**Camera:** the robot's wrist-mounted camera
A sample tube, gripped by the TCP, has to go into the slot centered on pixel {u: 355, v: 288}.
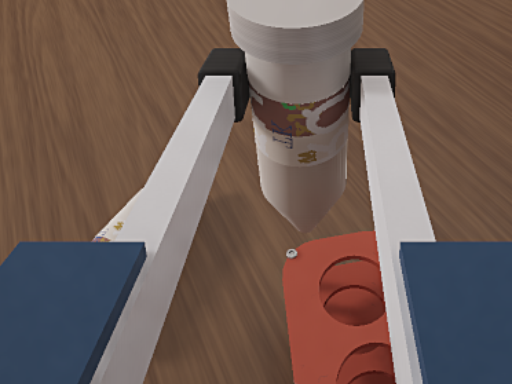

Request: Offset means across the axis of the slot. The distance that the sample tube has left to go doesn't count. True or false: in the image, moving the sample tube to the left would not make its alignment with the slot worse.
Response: False
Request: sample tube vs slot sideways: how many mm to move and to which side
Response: 18.0 mm, right
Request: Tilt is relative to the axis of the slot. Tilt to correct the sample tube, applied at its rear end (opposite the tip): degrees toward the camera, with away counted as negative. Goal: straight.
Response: -2°
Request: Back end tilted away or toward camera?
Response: toward
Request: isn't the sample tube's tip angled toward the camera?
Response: no
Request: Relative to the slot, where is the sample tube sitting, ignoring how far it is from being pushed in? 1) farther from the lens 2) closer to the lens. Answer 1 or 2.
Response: 2
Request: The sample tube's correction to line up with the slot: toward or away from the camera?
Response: Away
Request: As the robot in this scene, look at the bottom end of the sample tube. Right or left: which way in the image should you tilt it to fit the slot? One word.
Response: right
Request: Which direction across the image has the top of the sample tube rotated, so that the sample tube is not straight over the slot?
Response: Right
